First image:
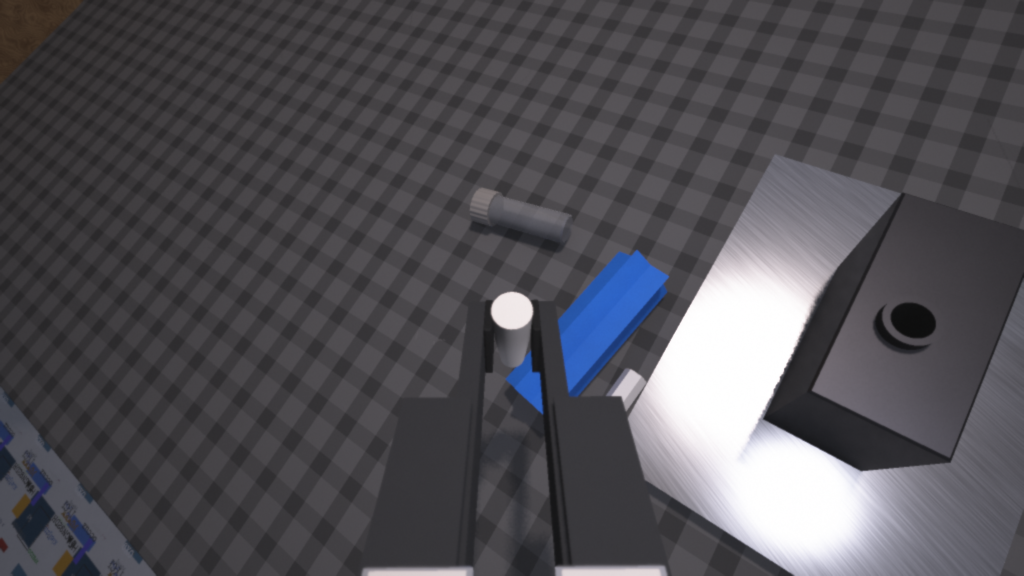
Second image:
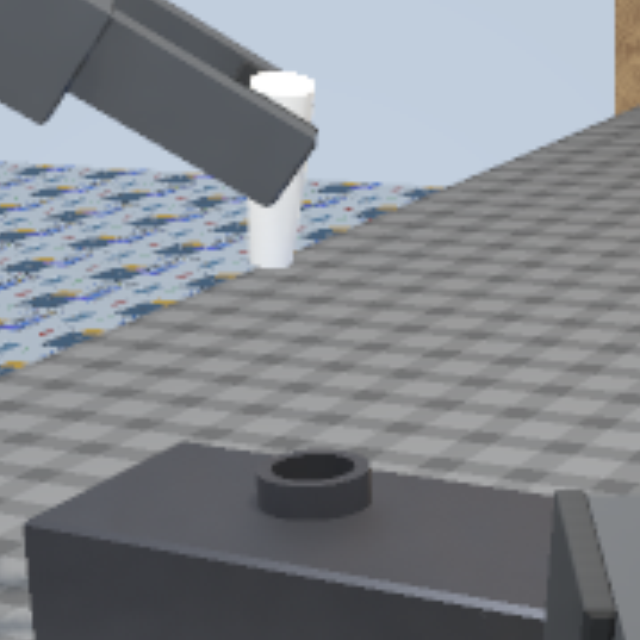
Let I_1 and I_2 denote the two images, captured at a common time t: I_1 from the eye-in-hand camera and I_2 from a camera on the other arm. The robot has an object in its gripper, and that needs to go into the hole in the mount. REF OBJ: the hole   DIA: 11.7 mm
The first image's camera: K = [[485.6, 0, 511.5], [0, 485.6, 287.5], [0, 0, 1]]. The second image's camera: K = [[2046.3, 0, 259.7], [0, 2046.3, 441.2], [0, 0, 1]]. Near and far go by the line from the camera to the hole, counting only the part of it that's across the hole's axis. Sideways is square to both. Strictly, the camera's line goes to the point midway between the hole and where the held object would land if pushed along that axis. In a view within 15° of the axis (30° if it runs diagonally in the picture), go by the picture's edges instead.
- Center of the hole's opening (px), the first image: (913, 320)
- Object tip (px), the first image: (512, 356)
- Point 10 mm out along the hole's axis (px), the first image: (930, 309)
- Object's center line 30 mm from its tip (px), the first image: (512, 319)
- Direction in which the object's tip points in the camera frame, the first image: [0.00, 0.49, 0.87]
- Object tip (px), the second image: (270, 259)
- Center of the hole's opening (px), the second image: (312, 467)
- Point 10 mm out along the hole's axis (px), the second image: (309, 397)
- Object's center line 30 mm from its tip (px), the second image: (280, 116)
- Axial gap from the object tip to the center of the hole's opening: 1.3 mm
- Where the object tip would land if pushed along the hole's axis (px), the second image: (270, 265)
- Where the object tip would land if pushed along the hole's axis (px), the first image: (513, 356)
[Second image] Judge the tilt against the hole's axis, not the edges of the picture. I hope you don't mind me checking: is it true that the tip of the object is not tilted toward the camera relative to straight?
Yes
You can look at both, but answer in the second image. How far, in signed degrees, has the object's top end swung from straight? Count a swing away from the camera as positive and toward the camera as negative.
-13.7°
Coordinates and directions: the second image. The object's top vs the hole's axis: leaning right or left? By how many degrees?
Right, 6.5°
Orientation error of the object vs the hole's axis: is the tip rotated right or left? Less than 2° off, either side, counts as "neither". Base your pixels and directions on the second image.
Left
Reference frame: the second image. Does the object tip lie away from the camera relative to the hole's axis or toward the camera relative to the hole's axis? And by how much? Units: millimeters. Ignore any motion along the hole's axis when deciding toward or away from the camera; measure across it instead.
Away, 125.5 mm
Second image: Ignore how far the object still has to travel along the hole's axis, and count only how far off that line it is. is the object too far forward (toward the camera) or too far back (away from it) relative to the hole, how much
too far back, 125.5 mm
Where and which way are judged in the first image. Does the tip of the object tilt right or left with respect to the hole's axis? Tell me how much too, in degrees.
Left, 9.6°
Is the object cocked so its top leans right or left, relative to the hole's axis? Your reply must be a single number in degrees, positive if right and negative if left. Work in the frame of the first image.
9.6
